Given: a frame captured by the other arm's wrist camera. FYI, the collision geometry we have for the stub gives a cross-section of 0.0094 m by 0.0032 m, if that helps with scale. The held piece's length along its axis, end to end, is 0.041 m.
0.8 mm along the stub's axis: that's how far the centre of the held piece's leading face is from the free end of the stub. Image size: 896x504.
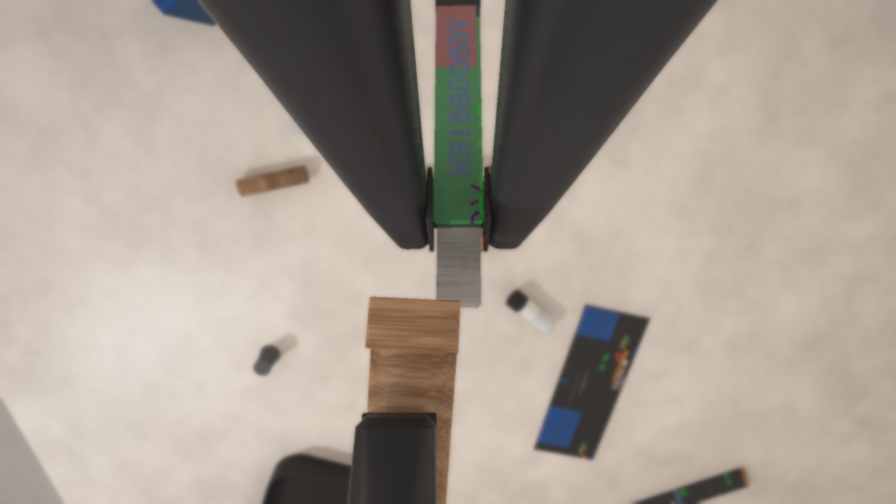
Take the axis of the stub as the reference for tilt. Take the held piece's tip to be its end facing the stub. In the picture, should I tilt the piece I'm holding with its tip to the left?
Yes
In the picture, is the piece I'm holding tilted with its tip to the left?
No
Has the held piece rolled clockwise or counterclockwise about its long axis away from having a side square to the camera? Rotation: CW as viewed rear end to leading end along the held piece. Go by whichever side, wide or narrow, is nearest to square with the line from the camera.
counterclockwise
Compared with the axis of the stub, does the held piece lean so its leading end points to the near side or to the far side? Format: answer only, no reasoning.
near side
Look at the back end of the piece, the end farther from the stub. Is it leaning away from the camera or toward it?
Away
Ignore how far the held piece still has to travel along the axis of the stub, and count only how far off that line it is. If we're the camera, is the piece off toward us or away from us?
toward us
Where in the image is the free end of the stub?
(458, 308)
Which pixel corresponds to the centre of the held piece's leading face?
(416, 301)
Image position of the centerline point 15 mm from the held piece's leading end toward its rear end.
(411, 384)
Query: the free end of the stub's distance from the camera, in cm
10.8 cm
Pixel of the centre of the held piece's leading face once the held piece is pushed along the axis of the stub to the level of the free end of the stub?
(416, 297)
